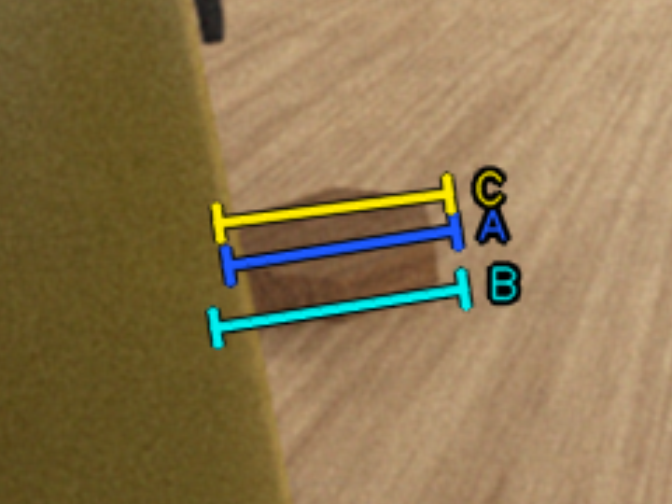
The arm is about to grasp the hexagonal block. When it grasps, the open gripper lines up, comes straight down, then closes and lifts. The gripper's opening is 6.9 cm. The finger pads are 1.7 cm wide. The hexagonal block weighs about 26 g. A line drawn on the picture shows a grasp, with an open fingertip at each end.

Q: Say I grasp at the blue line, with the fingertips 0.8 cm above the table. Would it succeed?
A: Yes
